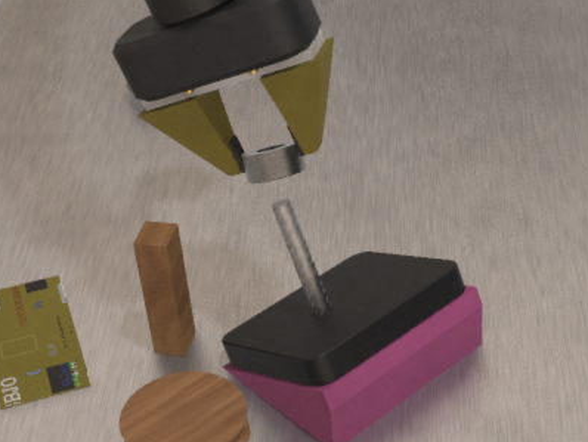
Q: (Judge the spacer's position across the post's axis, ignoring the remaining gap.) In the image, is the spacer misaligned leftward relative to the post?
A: No
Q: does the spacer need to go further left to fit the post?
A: yes
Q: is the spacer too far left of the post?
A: no
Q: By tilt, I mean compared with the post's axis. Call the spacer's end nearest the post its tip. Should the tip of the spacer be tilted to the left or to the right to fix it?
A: The tip should be tilted to the right.
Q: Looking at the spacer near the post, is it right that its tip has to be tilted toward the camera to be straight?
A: No
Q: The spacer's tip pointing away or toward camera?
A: toward
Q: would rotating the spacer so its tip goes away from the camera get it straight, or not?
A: yes
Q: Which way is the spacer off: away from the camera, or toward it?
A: toward
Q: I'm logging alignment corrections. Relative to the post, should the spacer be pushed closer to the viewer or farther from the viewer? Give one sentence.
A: It should be pushed farther from the viewer.
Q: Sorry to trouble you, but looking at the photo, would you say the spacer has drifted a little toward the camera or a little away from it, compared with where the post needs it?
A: toward
